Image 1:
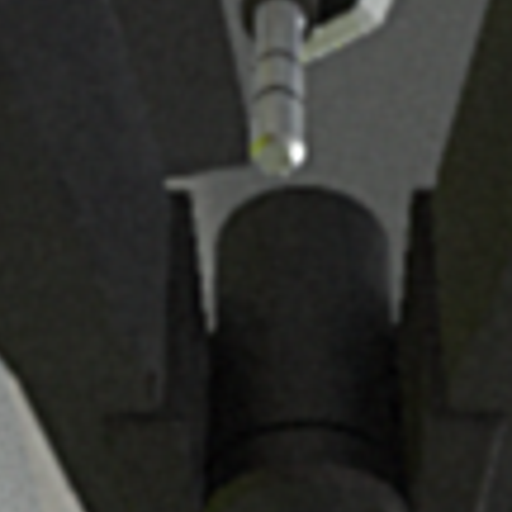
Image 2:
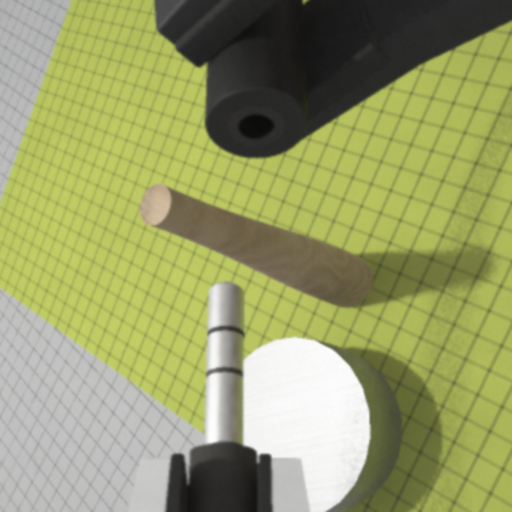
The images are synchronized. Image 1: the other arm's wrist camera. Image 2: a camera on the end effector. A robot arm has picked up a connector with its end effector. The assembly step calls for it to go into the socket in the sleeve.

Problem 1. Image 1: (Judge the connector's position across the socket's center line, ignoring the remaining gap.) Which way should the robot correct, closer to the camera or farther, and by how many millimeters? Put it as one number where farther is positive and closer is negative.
-9.8 mm
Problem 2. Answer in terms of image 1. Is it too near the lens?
No
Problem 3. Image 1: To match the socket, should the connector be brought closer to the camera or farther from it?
Closer
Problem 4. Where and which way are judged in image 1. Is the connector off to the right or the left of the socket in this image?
The left
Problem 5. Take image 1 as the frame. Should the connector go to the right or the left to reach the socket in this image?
The right
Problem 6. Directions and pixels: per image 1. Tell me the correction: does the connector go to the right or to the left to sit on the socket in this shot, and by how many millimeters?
To the right, 2.9 millimeters
